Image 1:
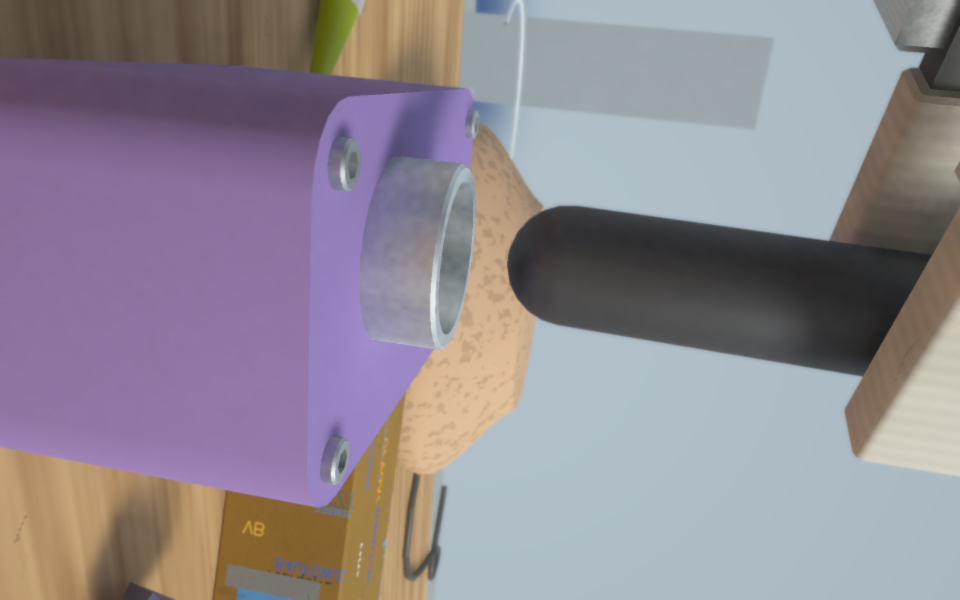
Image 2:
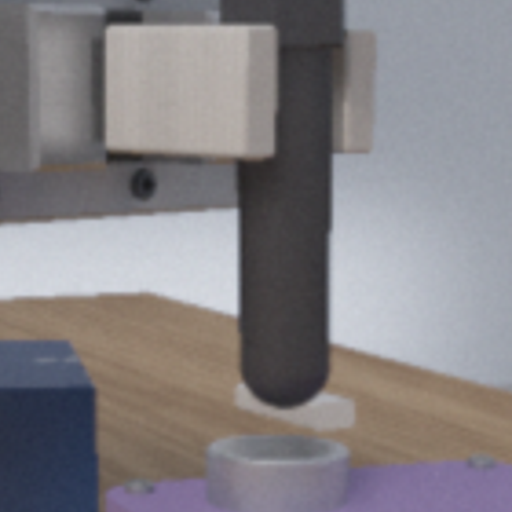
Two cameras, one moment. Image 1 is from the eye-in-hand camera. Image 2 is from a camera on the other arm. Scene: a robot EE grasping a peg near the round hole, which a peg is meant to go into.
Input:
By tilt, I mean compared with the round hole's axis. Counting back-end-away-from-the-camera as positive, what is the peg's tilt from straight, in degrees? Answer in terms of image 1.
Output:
-2 degrees
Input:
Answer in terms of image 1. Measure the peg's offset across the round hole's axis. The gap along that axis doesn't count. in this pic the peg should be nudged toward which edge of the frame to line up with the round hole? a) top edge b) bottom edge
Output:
b
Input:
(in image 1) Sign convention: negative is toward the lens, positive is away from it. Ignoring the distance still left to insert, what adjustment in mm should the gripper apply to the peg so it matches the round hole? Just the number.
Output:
-1
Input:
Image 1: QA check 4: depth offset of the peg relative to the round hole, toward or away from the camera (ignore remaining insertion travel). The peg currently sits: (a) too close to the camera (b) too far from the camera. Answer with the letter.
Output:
b
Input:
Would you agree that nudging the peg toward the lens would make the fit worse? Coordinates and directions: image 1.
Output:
No
